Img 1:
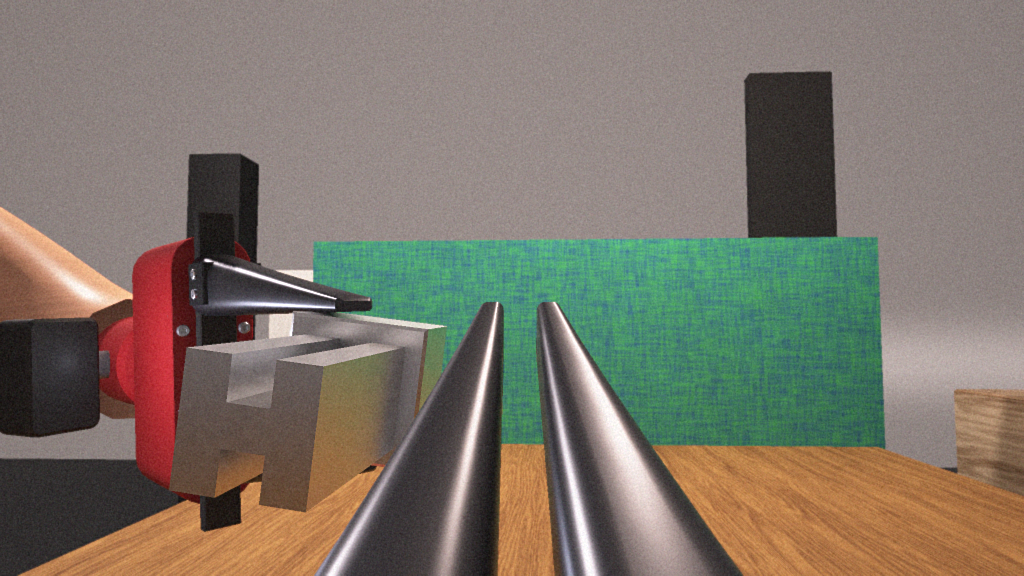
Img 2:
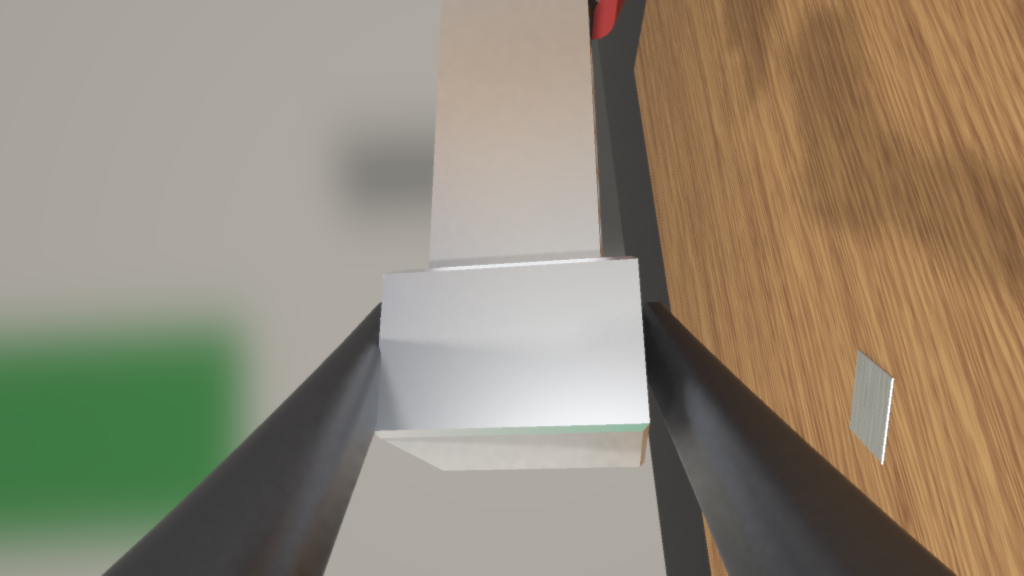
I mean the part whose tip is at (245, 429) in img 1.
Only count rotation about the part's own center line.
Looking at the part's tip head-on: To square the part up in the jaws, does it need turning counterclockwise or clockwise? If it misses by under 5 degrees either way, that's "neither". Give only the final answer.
Counterclockwise
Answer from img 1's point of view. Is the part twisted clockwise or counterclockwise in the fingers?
Clockwise
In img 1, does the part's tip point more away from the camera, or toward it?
Toward
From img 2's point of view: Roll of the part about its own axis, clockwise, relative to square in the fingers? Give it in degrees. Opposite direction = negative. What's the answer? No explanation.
-9
